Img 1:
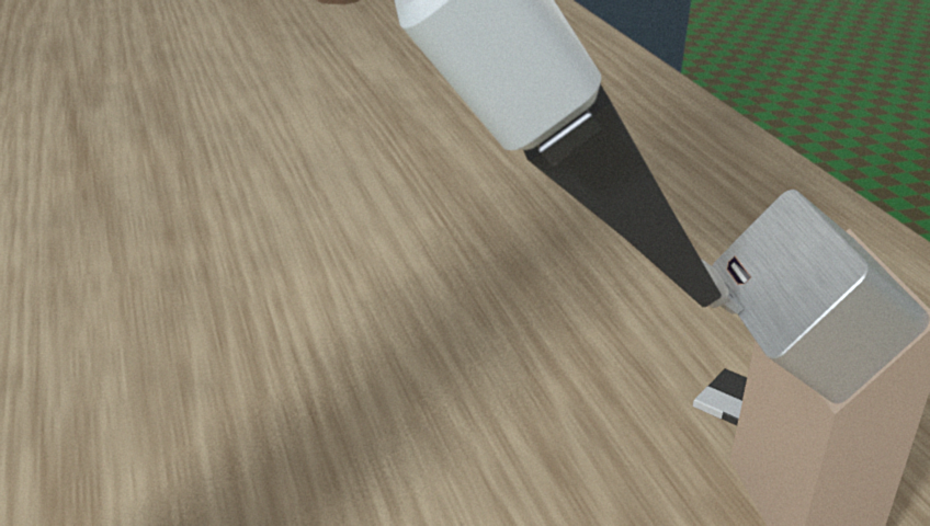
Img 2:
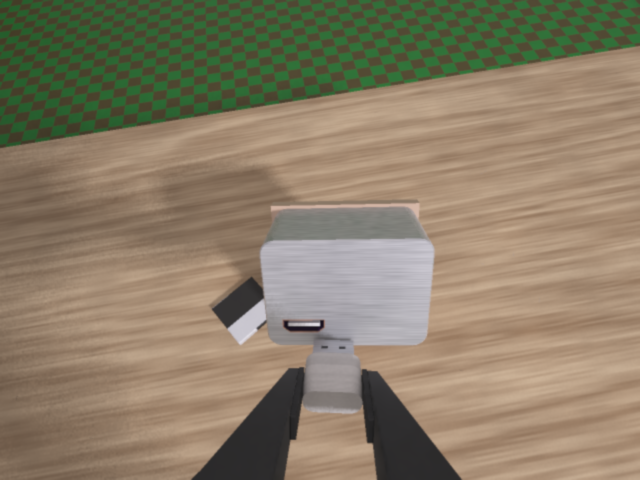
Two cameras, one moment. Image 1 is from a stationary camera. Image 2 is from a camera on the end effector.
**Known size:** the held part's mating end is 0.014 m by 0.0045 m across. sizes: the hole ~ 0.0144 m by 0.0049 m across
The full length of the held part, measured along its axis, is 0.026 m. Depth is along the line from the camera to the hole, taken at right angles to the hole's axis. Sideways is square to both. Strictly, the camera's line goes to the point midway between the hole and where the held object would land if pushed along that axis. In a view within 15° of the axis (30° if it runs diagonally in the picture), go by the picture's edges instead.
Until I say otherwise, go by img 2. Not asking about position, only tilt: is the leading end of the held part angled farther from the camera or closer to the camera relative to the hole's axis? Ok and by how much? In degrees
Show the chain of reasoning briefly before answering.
Leading end at [333, 344]
20 mm back along its center line: [332, 386]
If it were straight, that would be at [332, 386]
The difference has a component of 0.0 px closer to the camera
At about 2.49 px/mm, that's 0.0 / 2.49 = 0.0 mm
Its back end leans asin(0.0 / 20) = 0° that way
Answer: 0°
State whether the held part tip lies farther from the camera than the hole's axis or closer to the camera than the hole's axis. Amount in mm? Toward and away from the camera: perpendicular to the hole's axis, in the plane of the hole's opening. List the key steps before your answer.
Img 2: leading end at [333, 344], hole at [303, 325]
Img 1: leading end at [731, 301], hole at [737, 271]
Let g be the gap along the axis, d the offset away from img 2's camera, and s the offset to the right in img 2
s ≈ 11.1 mm
In img 2 it looks 5.0 mm out along the axis: 0.59 g + 0.81 d - 0.06 s = 5.0
In img 1 it looks 9.1 mm across the axis (down is positive): 0.96 d + 0.28 s = 9.1
Solving: g = 1.0 mm, d = 6.2 mm
Answer: 6.2 mm farther
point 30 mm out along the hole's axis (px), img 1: [679, 227]
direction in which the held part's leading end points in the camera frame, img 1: [0.76, 0.49, 0.44]
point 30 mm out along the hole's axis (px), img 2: [294, 389]
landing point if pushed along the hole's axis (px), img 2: [333, 342]
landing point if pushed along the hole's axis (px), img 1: [733, 302]
